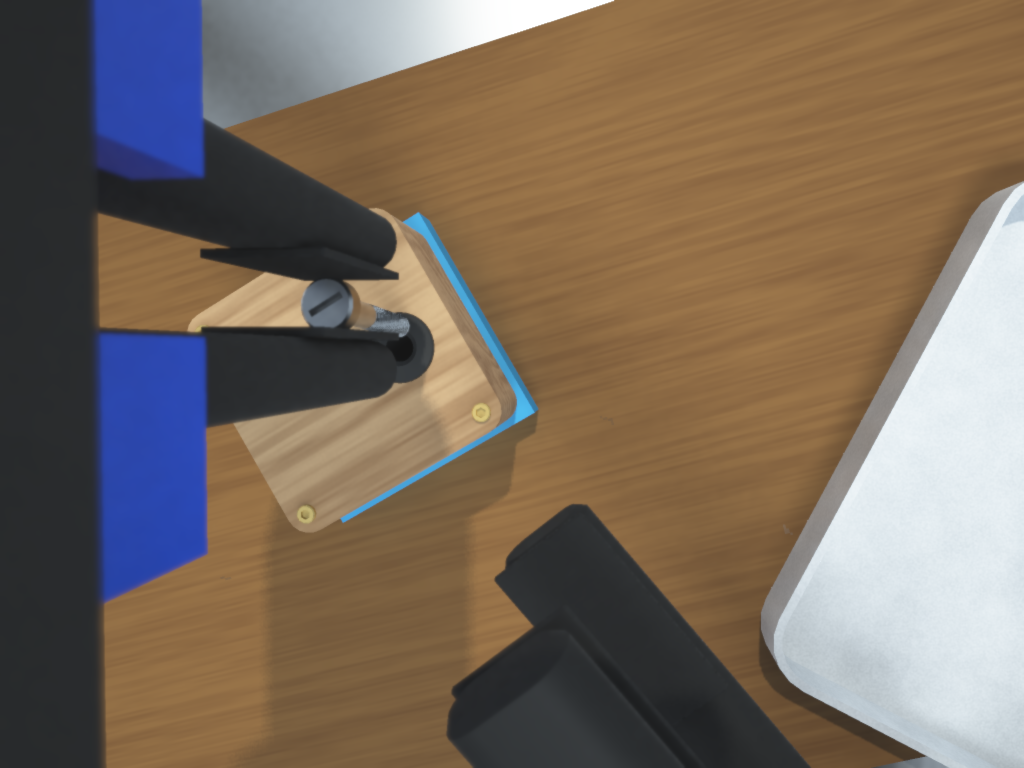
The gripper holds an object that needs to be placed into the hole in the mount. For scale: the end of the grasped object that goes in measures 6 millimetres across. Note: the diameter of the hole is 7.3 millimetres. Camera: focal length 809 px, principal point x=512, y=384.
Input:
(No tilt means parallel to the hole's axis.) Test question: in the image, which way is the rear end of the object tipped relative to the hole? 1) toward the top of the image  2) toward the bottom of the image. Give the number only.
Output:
1
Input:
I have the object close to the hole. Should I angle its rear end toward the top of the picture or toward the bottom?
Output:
Bottom
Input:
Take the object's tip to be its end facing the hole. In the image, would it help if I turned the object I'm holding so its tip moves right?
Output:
No
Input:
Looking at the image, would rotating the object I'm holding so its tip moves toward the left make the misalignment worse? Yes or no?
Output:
No
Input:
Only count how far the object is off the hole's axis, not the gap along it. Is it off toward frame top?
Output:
Yes
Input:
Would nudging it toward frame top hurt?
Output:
Yes
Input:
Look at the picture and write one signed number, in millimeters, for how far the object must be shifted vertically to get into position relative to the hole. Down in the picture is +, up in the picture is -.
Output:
+5 mm
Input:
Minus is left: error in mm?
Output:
1 mm
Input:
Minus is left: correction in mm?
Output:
-1 mm
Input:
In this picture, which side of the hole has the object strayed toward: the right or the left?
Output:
It has strayed toward the right.
